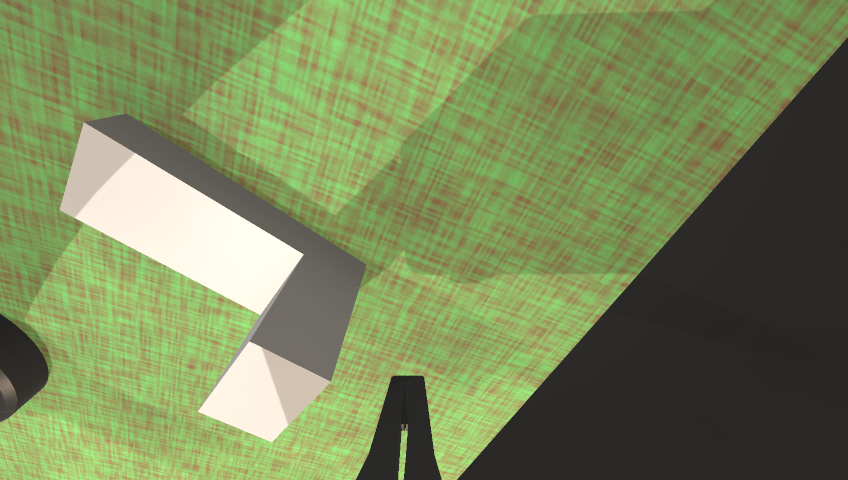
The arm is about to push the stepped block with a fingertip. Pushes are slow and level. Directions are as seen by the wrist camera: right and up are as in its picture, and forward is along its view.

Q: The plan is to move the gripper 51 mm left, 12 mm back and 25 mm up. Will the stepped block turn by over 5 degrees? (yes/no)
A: no
